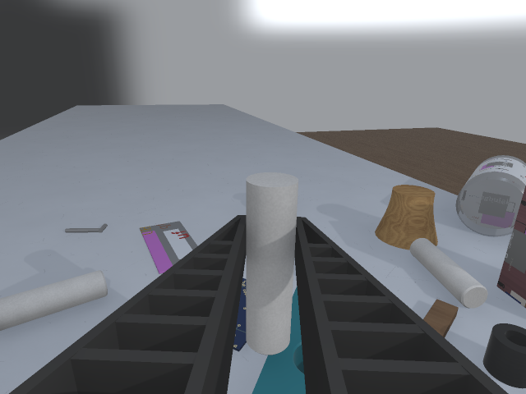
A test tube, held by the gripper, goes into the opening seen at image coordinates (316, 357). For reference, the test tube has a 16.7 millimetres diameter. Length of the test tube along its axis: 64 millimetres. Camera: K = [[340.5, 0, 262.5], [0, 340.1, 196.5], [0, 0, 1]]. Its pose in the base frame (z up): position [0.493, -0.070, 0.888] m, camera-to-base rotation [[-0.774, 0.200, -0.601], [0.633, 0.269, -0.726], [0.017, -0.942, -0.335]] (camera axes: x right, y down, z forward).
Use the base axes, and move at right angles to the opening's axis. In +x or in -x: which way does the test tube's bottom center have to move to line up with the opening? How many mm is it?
-x, 13.6 mm
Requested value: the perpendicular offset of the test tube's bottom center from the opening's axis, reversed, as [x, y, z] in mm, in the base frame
[-13.6, 13.3, 0.0]
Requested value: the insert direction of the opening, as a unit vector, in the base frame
[0.00, 0.00, -1.00]
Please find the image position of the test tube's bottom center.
(267, 339)
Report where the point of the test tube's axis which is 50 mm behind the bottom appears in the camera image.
(271, 219)
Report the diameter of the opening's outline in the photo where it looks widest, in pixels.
48 px
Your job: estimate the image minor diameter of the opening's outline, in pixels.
35 px
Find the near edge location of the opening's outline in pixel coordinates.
(317, 377)
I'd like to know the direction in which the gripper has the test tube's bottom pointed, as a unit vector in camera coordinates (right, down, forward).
[-0.02, 0.94, 0.33]
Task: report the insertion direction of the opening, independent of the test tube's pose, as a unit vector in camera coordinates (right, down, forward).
[-0.02, 0.94, 0.33]
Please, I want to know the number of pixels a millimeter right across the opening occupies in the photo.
2.7
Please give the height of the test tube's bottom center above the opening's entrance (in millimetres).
6.7 mm
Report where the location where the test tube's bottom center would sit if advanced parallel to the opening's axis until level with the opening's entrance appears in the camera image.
(267, 353)
